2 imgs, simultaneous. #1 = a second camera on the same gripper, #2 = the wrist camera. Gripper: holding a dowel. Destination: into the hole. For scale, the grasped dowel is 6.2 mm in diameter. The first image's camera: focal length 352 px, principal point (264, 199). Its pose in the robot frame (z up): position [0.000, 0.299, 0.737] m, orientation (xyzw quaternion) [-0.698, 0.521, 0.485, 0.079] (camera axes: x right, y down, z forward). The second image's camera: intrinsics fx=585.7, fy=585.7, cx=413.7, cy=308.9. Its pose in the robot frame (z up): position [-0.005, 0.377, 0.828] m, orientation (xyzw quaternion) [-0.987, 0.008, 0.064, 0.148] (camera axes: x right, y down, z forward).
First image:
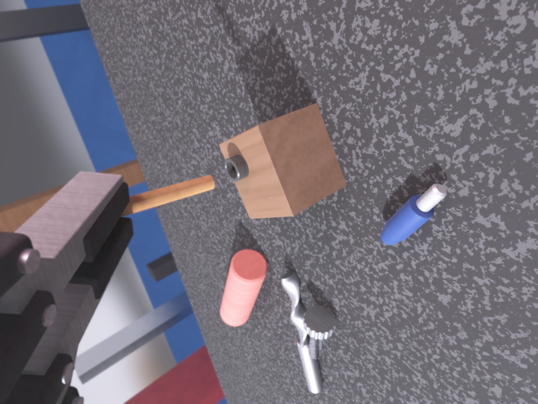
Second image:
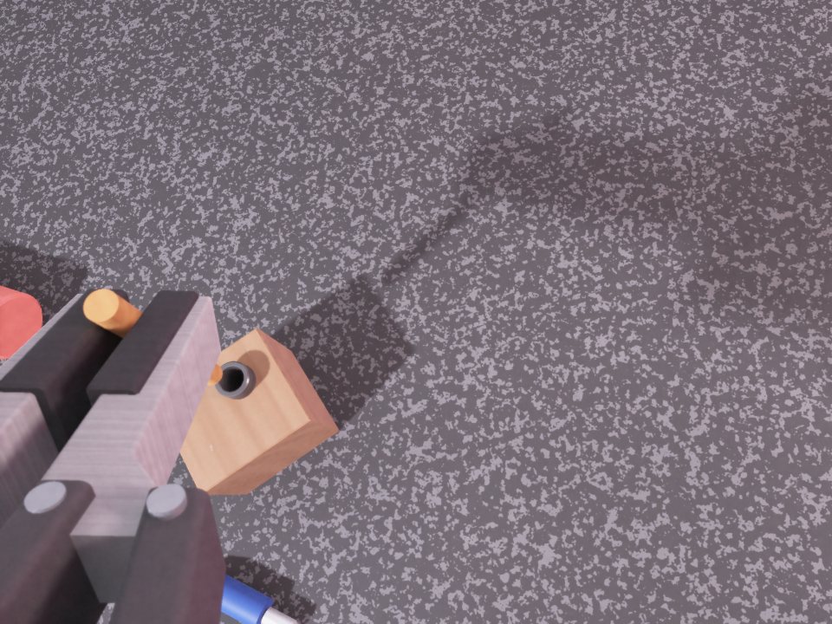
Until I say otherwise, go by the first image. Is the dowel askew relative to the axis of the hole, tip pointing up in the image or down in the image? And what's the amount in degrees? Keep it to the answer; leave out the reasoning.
7 deg down

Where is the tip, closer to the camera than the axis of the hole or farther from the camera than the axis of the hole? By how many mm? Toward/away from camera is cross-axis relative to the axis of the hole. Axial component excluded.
0.2 mm closer

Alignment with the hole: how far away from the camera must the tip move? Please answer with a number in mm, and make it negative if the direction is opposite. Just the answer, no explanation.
0.2

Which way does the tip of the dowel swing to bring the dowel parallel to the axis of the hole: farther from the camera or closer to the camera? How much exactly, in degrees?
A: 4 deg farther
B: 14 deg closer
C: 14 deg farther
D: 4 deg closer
D

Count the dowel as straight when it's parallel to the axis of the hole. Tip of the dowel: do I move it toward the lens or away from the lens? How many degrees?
Toward the lens, 4°

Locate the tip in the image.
(210, 182)

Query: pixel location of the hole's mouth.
(231, 170)

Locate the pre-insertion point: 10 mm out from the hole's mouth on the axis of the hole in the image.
(211, 178)

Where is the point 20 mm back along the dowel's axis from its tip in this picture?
(166, 194)

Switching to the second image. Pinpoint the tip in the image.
(211, 374)

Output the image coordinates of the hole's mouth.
(231, 378)

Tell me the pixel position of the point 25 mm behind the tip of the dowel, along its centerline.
(178, 353)

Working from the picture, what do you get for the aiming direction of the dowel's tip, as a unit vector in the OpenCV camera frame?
[-0.01, 0.30, 0.95]

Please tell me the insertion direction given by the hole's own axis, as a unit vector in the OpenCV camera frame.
[0.13, 0.29, 0.95]

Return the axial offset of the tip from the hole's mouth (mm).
11.3

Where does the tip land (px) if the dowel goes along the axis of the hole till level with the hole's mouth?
(228, 381)

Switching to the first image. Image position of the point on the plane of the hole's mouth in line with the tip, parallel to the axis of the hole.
(232, 172)

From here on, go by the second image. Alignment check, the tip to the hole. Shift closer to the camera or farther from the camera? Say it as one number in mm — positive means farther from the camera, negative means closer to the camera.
-0.3

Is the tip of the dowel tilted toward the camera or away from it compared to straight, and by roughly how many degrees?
Away from the camera, 7°
